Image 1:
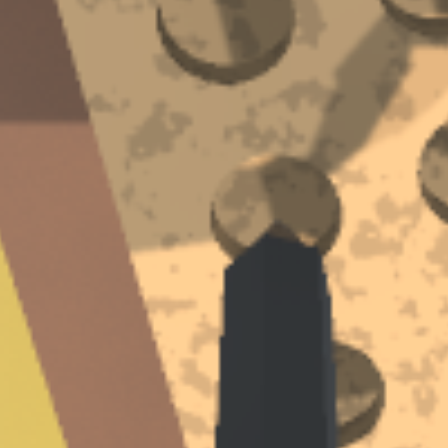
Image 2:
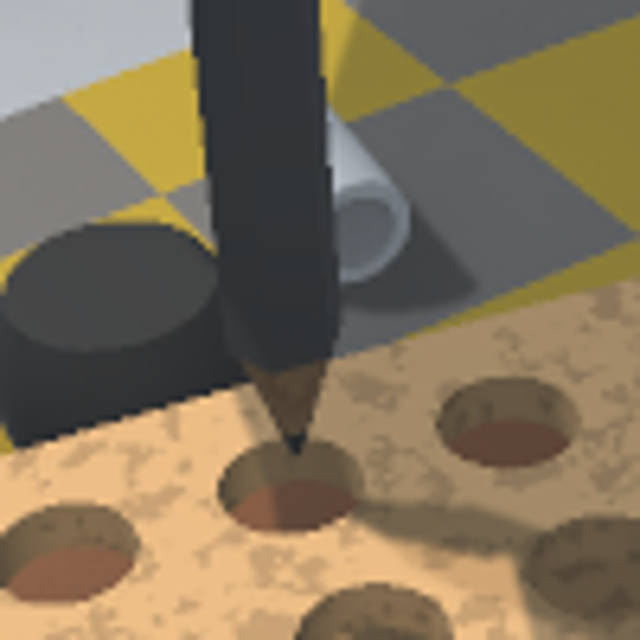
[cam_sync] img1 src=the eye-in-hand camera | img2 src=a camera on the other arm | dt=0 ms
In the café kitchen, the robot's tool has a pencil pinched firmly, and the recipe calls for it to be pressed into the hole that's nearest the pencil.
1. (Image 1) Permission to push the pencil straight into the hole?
Yes. It's lined up and straight, so guide it straight in.
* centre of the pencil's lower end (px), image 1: (278, 225)
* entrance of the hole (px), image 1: (276, 215)
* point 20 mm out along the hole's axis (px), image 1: (276, 304)
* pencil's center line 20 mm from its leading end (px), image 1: (278, 315)
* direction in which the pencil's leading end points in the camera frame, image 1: [0.00, -0.46, 0.89]
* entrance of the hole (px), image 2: (290, 485)
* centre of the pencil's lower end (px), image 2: (296, 451)
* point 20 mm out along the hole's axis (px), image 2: (272, 311)
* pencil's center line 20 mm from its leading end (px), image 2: (278, 272)
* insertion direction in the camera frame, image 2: [-0.02, 0.68, 0.73]
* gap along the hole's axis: 4.1 mm
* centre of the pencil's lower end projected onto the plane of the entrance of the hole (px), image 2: (300, 485)
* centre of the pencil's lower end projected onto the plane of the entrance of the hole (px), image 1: (278, 208)

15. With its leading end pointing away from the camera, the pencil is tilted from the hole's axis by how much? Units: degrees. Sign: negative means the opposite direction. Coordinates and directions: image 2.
0.0

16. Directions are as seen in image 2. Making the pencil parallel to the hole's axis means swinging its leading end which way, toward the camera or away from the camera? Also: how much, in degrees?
0.0°
